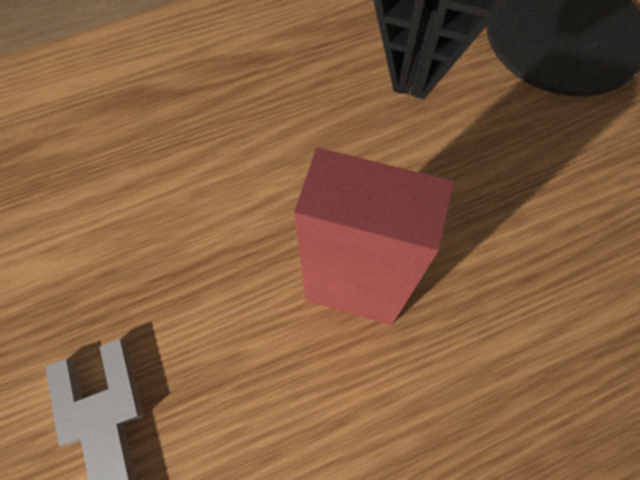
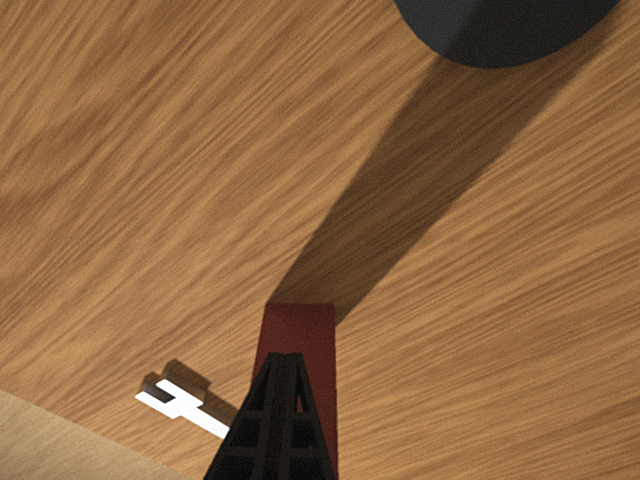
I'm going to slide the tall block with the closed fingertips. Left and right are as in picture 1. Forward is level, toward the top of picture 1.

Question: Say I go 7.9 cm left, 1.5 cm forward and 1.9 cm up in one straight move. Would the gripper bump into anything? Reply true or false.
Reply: false
